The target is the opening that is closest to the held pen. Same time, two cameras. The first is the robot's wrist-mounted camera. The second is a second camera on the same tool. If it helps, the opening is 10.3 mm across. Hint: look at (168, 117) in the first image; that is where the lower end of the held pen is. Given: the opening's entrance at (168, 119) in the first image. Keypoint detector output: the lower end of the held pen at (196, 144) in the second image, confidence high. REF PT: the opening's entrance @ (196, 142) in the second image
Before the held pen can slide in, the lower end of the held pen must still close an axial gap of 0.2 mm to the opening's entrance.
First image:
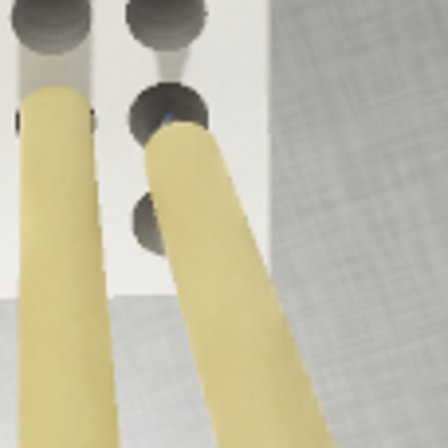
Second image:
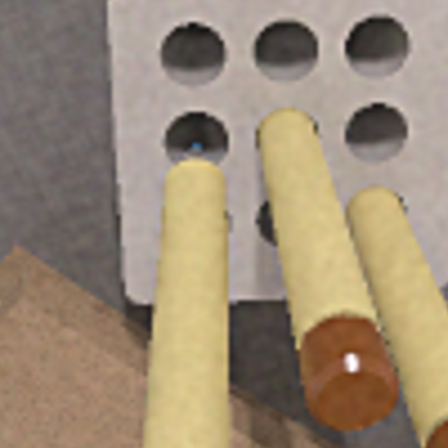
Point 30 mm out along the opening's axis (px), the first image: (196, 272)
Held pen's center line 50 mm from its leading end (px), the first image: (240, 339)
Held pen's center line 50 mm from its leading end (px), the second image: (189, 352)
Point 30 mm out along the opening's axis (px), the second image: (199, 225)
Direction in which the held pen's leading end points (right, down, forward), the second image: [0.03, -0.37, 0.93]
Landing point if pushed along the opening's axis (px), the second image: (196, 144)
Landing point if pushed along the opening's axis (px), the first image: (168, 116)
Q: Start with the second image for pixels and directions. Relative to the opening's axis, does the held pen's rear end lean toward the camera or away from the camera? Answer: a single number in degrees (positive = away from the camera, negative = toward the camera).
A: 7.9
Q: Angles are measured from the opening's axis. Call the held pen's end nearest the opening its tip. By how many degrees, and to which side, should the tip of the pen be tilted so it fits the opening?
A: 2.1° to the left
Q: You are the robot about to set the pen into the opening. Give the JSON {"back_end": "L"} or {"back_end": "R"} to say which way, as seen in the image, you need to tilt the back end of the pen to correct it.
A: {"back_end": "R"}
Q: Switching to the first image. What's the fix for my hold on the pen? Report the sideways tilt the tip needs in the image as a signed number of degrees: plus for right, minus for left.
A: 3.2°
